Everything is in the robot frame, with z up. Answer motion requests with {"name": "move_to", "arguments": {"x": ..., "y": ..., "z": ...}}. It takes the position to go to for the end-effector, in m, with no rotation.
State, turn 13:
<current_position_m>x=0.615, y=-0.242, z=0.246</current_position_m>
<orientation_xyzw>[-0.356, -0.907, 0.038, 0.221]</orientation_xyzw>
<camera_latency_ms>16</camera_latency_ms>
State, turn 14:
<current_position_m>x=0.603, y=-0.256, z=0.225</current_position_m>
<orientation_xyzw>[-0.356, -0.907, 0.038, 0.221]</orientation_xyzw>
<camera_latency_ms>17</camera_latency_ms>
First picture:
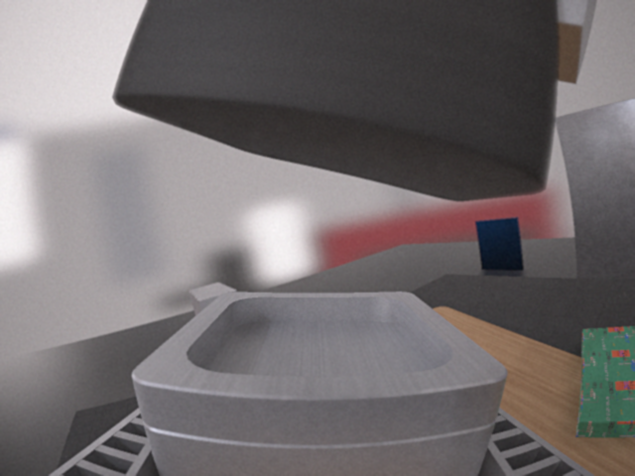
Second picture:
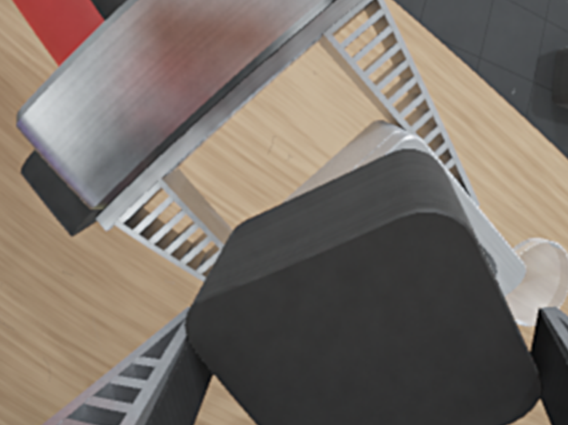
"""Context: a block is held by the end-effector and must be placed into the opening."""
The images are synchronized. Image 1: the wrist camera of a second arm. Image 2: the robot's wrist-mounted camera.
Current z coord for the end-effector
0.225 m
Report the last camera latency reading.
17 ms
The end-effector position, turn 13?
x=0.615, y=-0.242, z=0.246
